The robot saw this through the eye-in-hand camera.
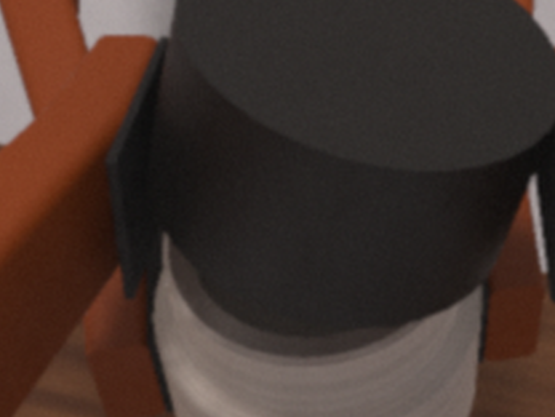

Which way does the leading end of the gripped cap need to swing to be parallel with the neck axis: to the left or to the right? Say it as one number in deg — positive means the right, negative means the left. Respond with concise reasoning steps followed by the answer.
Leading end at [331, 187]
20 mm back along its center line: [369, 60]
If it were straight, that would be at [323, 72]
The difference has a component of 47.1 px to the right
At about 8.92 px/mm, that's 47.1 / 8.92 = 5.3 mm
Its rear end leans asin(5.3 / 20) = 15° that way, so its leading end points to the left
=> 15
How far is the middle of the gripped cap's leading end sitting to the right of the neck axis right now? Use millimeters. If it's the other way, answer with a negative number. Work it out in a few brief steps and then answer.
Leading end at [331, 187], neck at [314, 230]
Gap along the axis ≈ 8.8 mm
Pushed straight on, it lands at [334, 230]
Its miss has a component of 19.3 px to the right
Scale that way ≈ 7.85 px/mm
Offset = 19.3 / 7.85 = 2.5 mm
=> 2.5
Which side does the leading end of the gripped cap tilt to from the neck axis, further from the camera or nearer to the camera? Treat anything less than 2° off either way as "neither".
Nearer
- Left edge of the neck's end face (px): [168, 244]
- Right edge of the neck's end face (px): [456, 217]
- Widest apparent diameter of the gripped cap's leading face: 364 px
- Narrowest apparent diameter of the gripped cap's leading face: 245 px
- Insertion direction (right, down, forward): [-0.04, 0.72, 0.70]
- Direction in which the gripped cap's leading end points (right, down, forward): [-0.29, 0.78, 0.55]
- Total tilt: 17°
